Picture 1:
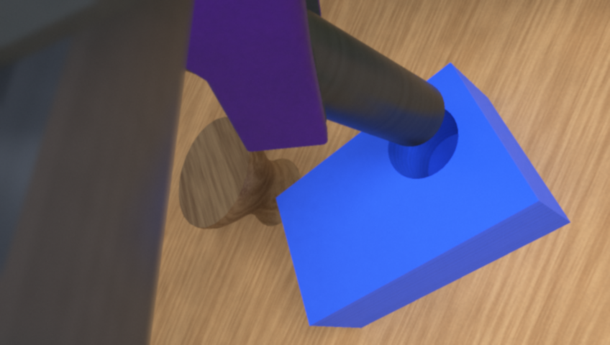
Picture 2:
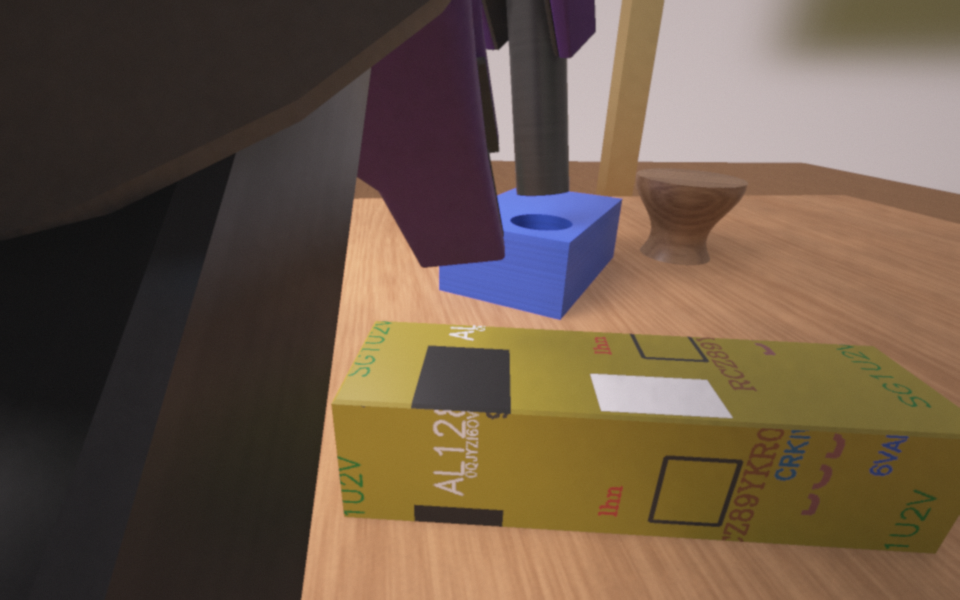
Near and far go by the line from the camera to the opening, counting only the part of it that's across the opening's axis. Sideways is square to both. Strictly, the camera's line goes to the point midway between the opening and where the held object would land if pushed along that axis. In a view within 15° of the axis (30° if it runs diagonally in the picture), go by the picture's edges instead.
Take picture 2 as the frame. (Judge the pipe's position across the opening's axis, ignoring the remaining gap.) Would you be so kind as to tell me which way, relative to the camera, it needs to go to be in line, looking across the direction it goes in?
Away from the camera
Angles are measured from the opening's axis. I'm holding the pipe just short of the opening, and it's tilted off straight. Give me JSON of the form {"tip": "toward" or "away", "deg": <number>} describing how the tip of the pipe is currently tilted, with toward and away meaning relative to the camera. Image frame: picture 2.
{"tip": "toward", "deg": 4.5}
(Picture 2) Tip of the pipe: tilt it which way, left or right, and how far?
7.1° to the left
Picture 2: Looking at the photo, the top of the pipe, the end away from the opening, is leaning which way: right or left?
left
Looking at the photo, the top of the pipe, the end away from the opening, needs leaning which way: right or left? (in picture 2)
right
